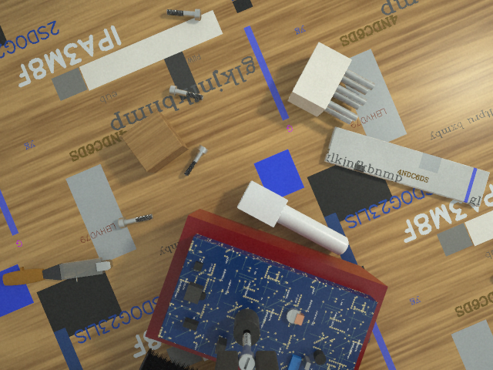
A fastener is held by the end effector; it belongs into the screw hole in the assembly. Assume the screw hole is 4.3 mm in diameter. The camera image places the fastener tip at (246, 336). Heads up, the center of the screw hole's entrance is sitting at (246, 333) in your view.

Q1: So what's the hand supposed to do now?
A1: It's lined up and straight, so guide it straight in.

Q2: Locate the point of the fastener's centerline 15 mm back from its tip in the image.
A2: (246, 352)

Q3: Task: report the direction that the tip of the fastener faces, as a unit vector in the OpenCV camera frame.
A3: [0.00, 0.00, 1.00]

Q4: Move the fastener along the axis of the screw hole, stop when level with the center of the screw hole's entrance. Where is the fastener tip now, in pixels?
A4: (246, 333)
